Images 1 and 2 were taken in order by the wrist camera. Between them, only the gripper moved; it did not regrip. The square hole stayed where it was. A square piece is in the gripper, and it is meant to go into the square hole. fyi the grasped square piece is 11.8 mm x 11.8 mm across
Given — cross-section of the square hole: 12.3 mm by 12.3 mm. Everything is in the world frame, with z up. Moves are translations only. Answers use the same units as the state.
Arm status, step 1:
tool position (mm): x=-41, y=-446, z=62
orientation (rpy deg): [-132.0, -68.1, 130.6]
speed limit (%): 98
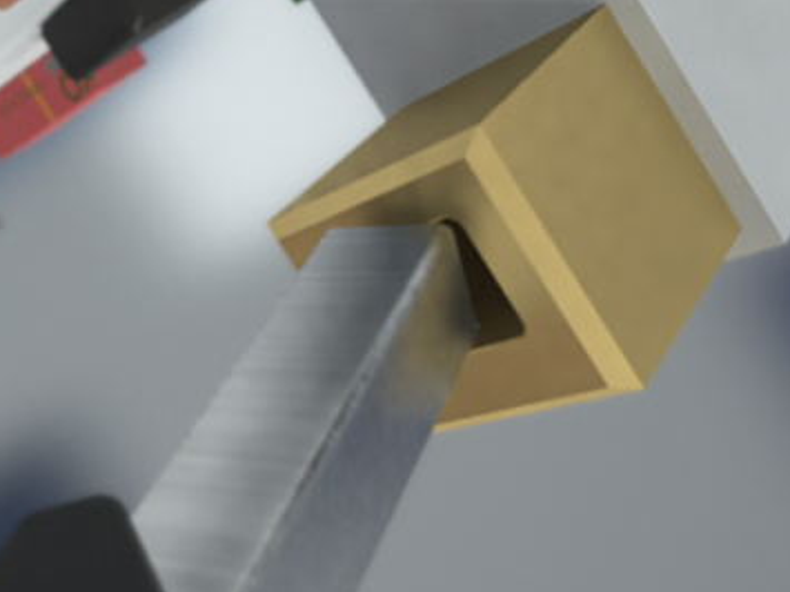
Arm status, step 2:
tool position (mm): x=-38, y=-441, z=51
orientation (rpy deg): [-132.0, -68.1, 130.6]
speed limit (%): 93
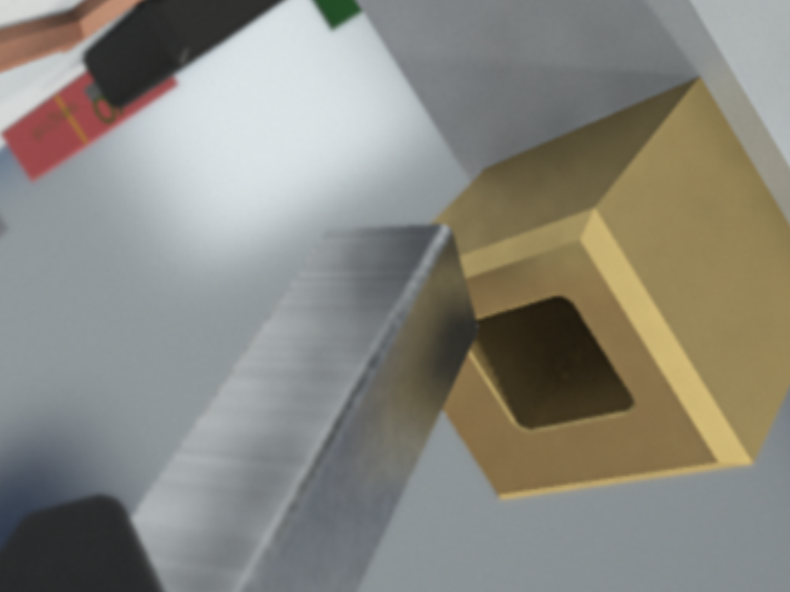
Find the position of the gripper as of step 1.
x=-41, y=-446, z=62
